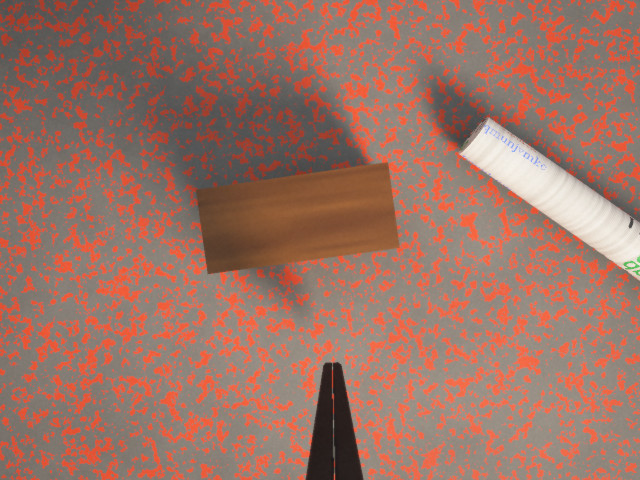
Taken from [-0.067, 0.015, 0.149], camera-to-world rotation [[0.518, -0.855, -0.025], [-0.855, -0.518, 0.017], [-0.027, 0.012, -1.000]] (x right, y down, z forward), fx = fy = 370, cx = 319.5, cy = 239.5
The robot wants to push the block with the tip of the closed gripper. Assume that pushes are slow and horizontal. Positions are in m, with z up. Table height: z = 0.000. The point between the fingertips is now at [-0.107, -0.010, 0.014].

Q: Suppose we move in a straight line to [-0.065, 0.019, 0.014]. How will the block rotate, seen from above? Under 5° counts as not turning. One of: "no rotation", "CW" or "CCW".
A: CCW

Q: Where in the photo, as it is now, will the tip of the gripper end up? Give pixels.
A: [323, 225]

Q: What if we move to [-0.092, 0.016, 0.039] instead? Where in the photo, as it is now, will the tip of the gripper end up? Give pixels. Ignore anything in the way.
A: [284, 307]

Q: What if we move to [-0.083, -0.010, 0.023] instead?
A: [369, 315]

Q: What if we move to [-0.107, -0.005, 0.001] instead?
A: [321, 348]
